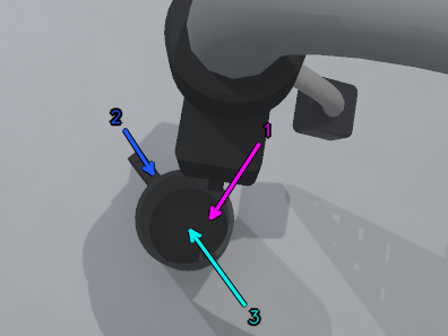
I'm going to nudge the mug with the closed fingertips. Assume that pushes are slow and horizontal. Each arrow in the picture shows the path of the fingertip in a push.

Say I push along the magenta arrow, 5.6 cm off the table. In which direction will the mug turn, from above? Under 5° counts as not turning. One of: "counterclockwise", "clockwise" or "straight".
clockwise

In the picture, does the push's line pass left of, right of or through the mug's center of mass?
Right of it

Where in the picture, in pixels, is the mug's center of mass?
[181, 217]

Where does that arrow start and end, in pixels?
From [258, 144] to [211, 217]
